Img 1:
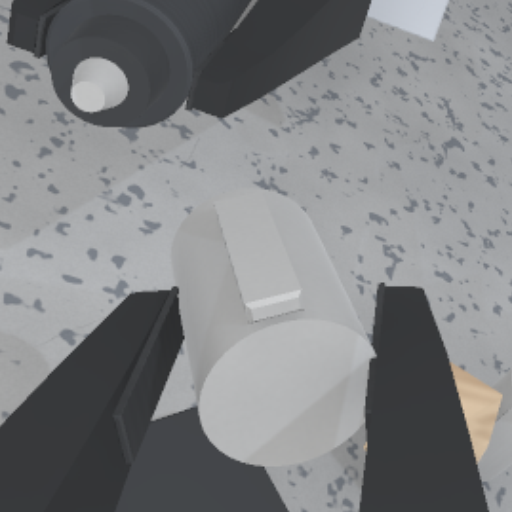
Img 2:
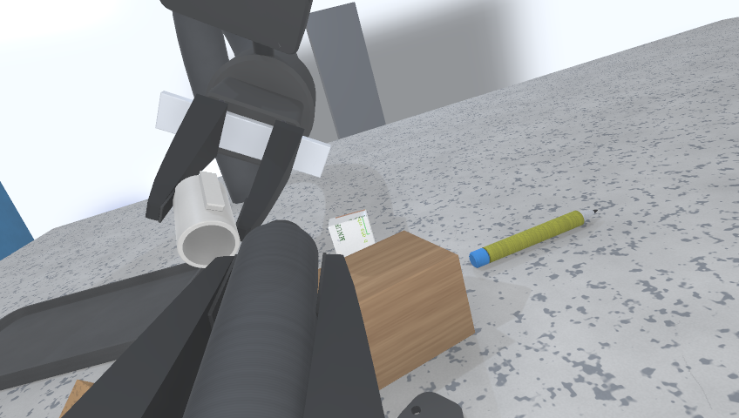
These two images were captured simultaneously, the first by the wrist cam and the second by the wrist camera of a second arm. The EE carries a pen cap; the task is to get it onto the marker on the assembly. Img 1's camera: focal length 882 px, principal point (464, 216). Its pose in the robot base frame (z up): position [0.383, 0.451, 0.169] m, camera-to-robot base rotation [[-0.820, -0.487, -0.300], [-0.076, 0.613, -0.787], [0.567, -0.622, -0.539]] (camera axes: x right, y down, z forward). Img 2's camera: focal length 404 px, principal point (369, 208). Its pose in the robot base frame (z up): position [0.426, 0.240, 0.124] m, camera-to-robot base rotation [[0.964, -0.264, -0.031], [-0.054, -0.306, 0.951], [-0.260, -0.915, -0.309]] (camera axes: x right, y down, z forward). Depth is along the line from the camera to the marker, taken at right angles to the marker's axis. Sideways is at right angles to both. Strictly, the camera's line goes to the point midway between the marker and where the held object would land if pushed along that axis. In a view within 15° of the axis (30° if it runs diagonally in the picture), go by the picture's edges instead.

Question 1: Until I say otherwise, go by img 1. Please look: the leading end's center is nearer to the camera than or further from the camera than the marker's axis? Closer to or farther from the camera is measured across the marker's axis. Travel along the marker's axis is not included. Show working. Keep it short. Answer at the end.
Img 1: leading end at (245, 251), marker at (88, 97)
Img 2: leading end at (209, 245), marker at (283, 230)
Let g be the gap along the axis, d the offset away from img 1's camera, and s the offset to the right in img 1
s ≈ 27.1 mm
In img 1 it looks 2.9 mm out along the axis: 0.5 g + 0.85 d - 0.18 s = 2.9
In img 2 it looks -8.4 mm out along the axis: 0.52 g - 0.76 d - 0.4 s = -8.4
Solving: g = 9.7 mm, d = 3.4 mm
So: Further
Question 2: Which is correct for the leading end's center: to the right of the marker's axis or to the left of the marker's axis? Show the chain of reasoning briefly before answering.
Leading end at (245, 251), marker at (88, 97)
Gap along the axis ≈ 9.9 mm
Pushed straight on, it lands at (258, 215)
Its miss has a component of 207.1 px to the right
Scale that way ≈ 7.64 px/mm
Offset = 207.1 / 7.64 = 27.1 mm
So: Right
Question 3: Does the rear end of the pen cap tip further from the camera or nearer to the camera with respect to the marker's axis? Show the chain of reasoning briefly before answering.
Leading end at (245, 251)
30 mm back along its center line: (291, 390)
If it were straight, that would be at (190, 404)
The difference has a component of 44.7 px nearer to the camera
At about 7.61 px/mm, that's 44.7 / 7.61 = 5.9 mm
Its rear end leans asin(5.9 / 30) = 11° that way, so its leading end points further from the camera
So: Nearer
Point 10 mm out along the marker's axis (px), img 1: (59, 127)
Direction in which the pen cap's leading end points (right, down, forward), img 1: [-0.36, -0.46, 0.81]
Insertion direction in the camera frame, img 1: [-0.03, -0.49, 0.87]
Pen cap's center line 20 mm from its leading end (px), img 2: (203, 212)
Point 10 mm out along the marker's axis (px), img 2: (286, 214)
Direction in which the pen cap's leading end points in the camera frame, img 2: [0.41, 0.53, -0.74]
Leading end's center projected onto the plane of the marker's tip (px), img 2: (201, 263)
